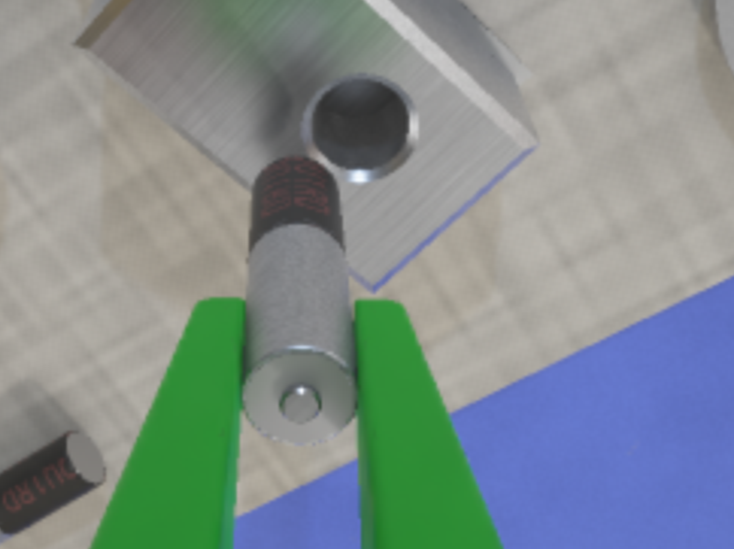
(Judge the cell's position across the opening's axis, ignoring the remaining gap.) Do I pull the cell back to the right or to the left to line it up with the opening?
right
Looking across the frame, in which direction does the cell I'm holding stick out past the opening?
To the left.
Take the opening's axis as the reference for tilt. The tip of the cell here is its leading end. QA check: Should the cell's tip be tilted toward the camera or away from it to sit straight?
The tip should be tilted 2° toward the camera.
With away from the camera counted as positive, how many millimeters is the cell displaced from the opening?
4.4 mm
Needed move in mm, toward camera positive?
4.4 mm
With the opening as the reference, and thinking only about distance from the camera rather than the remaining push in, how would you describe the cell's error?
Further from the camera than the target
